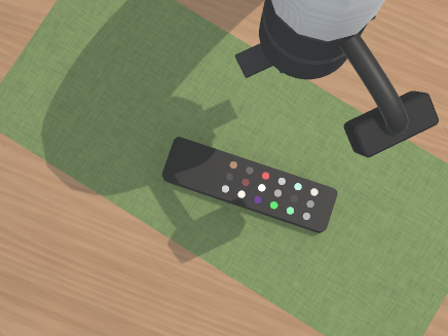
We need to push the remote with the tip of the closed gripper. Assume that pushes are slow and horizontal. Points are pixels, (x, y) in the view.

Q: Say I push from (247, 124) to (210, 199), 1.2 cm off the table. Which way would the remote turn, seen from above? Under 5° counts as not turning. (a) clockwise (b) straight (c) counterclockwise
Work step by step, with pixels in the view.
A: In the view, it goes mostly down.
The center of mass is at (249, 185).
The push's line passes left of the center of mass.
Pushing down, left of the center of mass, turns it counterclockwise.
Answer: c
